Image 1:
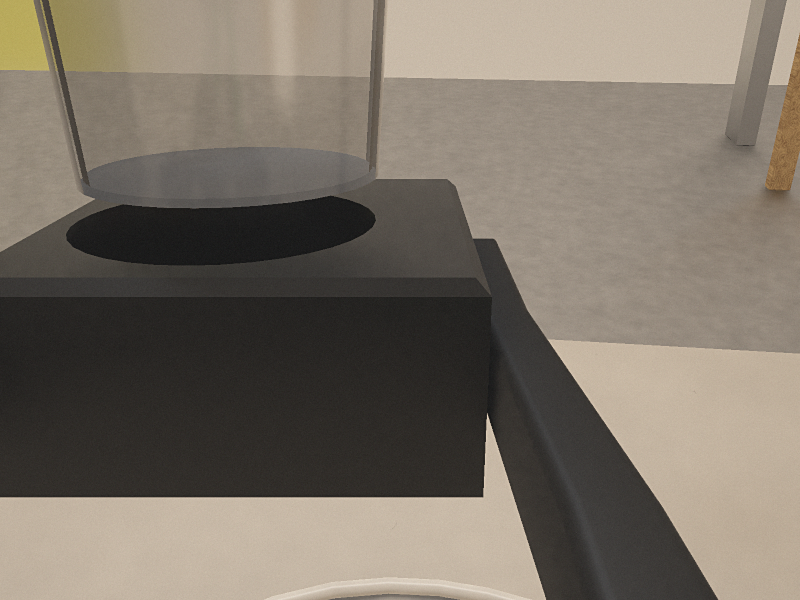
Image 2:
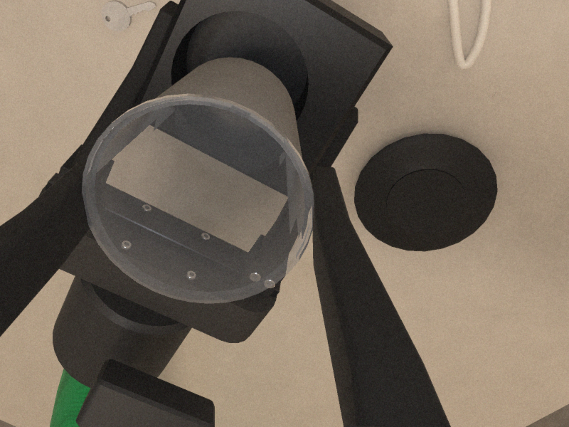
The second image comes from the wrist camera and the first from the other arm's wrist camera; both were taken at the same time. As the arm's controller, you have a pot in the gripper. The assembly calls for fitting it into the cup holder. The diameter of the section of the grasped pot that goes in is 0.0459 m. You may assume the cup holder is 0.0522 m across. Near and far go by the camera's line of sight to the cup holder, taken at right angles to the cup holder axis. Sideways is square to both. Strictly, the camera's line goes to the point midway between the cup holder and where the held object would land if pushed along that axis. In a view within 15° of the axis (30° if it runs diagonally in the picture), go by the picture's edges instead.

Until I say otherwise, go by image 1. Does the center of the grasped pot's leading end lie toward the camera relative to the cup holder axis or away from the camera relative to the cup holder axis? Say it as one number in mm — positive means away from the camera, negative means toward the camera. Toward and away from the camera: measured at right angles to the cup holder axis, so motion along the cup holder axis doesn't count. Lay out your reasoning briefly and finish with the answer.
Image 1: tip at (233, 174), cup holder at (227, 220)
Image 2: tip at (233, 120), cup holder at (239, 83)
Let g be the gap along the axis, d the offset away from image 1's camera, and s the offset to the right in image 1
s ≈ 1.6 mm
In image 1 it looks 7.1 mm out along the axis: 0.97 g + 0.24 d = 7.1
In image 2 it looks 12.9 mm out along the axis: 0.28 g - 0.95 d - 0.16 s = 12.9
Solving: g = 10.0 mm, d = -10.9 mm
=> -10.9
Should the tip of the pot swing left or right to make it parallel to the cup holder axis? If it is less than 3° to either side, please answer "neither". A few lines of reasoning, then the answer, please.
Tip at (233, 174)
20 mm back along its center line: (222, 40)
If it were straight, that would be at (222, 40)
The difference has a component of 0.2 px left
At about 6.9 px/mm, that's 0.2 / 6.9 = 0.0 mm
Its rear end leans asin(0.0 / 20) = 0° that way
=> neither
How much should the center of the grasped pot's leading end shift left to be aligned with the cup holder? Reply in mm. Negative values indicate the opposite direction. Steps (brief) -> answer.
Tip at (233, 174), cup holder at (227, 220)
Gap along the axis ≈ 10.0 mm
Pushed straight in, it lands at (238, 236)
Its miss has a component of 9.4 px right
Scale that way ≈ 6.06 px/mm
Offset = 9.4 / 6.06 = 1.6 mm
=> 1.6
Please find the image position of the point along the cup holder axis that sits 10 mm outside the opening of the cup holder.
(222, 163)
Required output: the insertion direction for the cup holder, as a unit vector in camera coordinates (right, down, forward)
[0.00, 0.94, 0.34]
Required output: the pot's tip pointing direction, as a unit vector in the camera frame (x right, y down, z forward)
[0.00, 0.94, 0.34]
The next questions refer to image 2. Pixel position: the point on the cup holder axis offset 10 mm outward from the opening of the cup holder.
(236, 90)
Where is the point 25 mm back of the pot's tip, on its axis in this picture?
(224, 144)
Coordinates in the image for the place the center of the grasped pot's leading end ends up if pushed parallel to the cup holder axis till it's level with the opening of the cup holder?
(236, 111)
